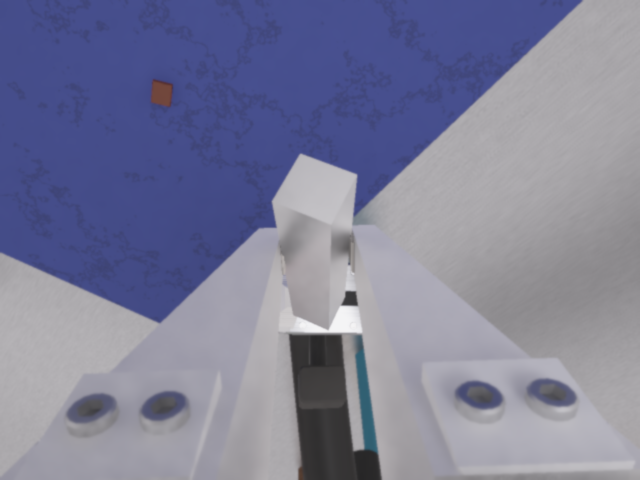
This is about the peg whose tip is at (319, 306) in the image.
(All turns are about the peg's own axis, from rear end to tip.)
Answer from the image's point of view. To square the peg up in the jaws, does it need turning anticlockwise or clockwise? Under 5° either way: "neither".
Anticlockwise
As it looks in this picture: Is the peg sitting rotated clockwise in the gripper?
Yes
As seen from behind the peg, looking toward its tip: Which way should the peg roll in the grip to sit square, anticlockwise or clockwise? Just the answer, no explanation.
Anticlockwise
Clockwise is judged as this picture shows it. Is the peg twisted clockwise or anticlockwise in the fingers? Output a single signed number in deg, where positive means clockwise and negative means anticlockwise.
+27
